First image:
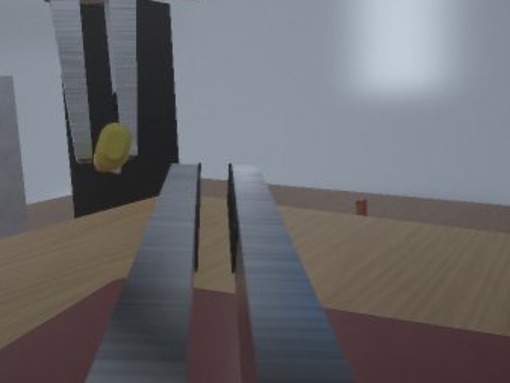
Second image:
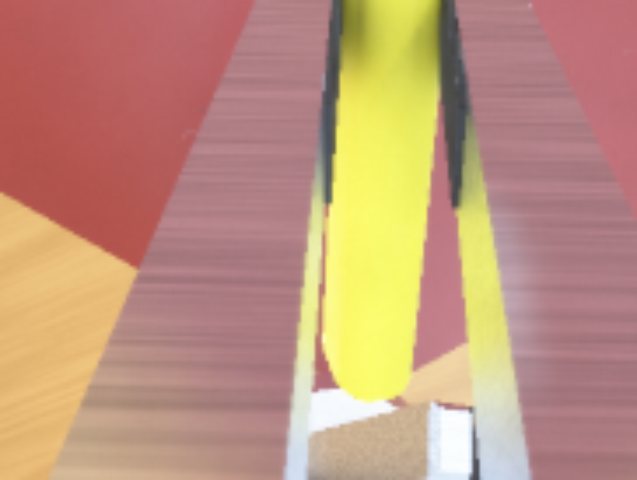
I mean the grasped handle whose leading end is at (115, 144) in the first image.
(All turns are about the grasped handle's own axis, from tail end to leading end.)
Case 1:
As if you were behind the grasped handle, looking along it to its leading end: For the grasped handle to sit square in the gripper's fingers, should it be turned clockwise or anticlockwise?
clockwise

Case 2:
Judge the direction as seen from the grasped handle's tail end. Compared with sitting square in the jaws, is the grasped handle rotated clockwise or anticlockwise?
anticlockwise

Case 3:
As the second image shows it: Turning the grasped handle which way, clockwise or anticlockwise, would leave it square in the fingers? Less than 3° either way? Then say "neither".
clockwise

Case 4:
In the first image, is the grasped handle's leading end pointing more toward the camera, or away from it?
toward
